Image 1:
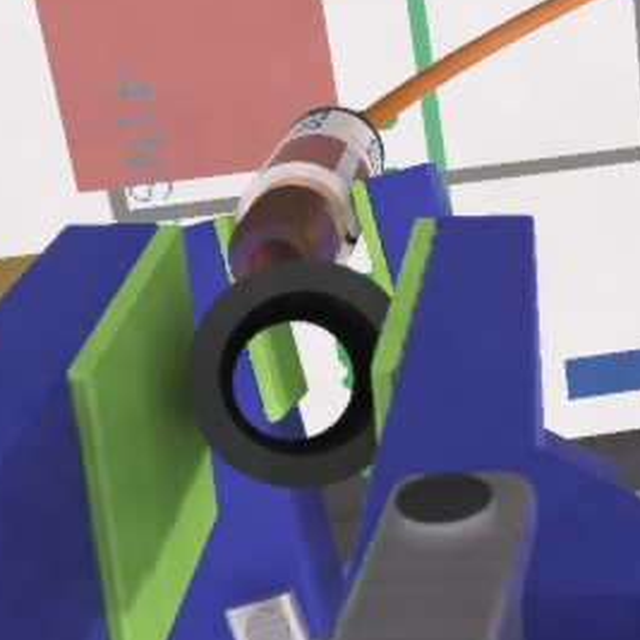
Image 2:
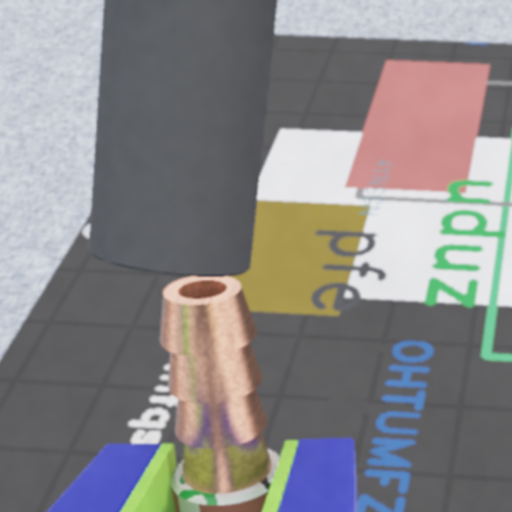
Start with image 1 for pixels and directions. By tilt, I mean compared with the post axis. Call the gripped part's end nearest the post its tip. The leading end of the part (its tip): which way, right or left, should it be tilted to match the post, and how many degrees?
Right, 6.3°

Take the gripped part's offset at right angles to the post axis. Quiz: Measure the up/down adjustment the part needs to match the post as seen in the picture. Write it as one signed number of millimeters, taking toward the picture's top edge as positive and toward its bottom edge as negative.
+9 mm

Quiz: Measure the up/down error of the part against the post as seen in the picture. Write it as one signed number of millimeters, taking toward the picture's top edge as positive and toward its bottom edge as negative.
-9 mm

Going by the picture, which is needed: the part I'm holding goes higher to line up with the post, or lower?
higher

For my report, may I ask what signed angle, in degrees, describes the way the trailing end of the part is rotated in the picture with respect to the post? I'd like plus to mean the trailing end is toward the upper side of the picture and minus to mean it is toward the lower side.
+15.0°

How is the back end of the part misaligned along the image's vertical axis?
Tilted up

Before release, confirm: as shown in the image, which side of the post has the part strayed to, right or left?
Right
